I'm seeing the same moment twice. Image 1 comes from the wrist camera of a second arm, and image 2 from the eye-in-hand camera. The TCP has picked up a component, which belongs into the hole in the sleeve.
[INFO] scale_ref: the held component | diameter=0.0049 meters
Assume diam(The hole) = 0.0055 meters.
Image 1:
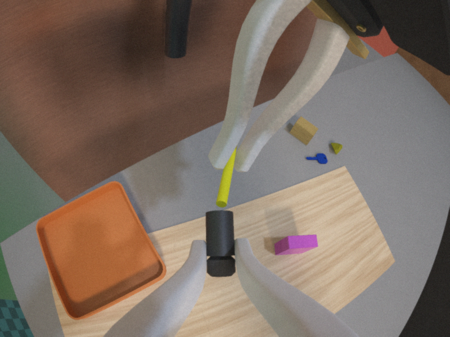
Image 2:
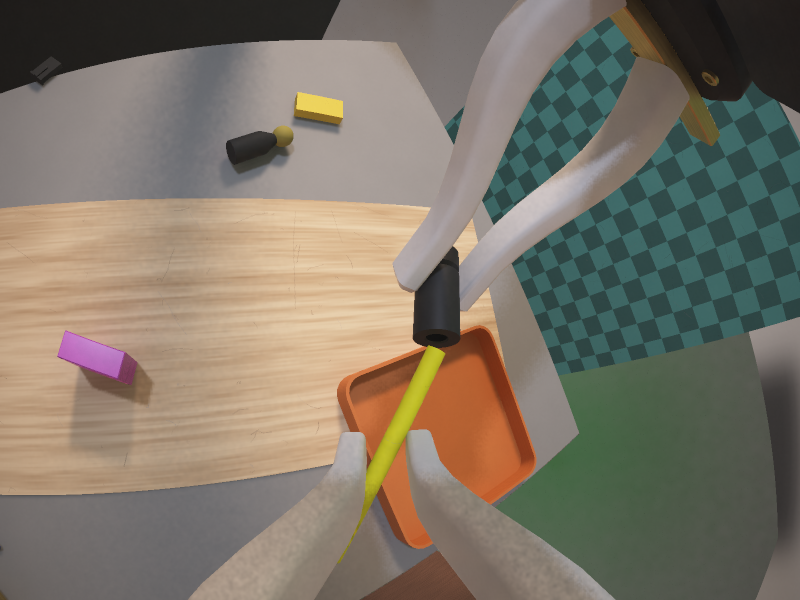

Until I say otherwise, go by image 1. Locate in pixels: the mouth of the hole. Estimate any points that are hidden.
[219, 212]
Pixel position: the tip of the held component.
[221, 204]
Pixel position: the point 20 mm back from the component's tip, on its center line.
[227, 172]
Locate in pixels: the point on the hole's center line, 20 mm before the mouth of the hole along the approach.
[218, 170]
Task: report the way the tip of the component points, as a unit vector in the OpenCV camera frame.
[-0.15, 0.69, -0.71]
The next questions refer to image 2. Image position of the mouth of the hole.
[436, 338]
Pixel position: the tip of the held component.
[436, 349]
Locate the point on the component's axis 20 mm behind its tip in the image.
[401, 422]
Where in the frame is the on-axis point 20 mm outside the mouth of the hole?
[434, 414]
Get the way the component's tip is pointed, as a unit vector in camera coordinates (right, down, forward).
[0.44, -0.87, 0.23]
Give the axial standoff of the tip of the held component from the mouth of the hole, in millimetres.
3.7 mm
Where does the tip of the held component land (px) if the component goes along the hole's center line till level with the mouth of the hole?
[436, 336]
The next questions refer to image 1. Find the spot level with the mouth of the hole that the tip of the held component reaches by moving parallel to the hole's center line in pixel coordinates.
[221, 212]
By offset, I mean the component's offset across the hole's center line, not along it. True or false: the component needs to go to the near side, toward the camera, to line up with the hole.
False
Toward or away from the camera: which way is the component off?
Toward the camera
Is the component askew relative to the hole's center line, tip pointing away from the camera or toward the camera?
toward
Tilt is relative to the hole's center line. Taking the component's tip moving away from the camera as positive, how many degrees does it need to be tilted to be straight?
24°
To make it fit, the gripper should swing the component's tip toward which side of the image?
Right
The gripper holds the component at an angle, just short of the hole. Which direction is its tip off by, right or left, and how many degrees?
Left, 11 degrees
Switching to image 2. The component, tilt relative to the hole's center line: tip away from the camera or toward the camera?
toward
